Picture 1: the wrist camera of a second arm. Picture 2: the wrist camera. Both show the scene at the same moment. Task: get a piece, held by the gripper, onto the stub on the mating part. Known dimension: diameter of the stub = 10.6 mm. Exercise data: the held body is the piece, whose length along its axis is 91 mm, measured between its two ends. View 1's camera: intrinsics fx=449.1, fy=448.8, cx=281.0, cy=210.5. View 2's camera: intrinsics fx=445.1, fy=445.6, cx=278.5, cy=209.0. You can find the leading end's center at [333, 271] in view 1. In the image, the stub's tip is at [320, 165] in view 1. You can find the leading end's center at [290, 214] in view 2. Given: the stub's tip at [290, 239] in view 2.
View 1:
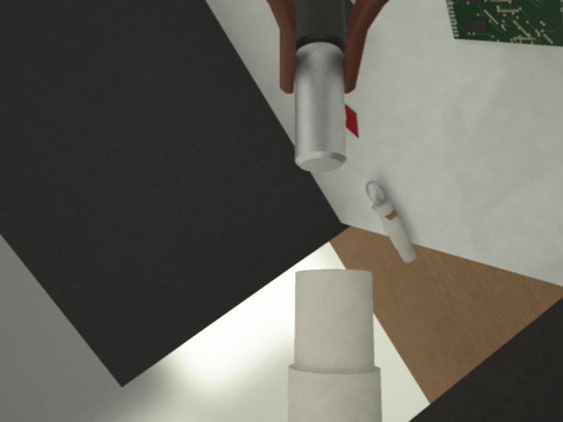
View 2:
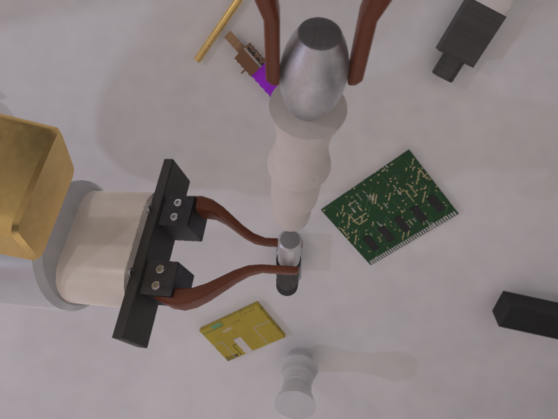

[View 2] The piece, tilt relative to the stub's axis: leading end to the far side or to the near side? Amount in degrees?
Far side, 1°

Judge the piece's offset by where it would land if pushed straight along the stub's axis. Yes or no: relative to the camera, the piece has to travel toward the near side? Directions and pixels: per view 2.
Yes

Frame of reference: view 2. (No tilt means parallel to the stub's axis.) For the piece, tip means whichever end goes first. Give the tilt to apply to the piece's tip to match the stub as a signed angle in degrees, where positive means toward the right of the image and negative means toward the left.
+2°

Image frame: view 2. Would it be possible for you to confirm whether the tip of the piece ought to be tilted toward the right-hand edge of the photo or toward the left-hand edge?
It ought to be tilted toward the right-hand edge.

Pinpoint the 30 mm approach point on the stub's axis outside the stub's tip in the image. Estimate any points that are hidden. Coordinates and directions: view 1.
[324, 315]

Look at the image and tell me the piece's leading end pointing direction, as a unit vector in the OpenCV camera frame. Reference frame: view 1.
[0.01, -0.98, 0.20]

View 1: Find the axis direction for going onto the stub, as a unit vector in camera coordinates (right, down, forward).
[0.00, -0.97, 0.24]

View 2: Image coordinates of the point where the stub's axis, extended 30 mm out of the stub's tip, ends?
[292, 209]

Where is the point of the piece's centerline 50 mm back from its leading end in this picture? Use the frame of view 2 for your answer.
[302, 144]

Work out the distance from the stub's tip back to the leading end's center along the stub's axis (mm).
21.8 mm

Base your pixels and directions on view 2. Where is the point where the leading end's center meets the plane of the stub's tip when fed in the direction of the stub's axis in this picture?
[289, 235]

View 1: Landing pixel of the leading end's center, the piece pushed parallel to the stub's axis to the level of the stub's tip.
[330, 164]
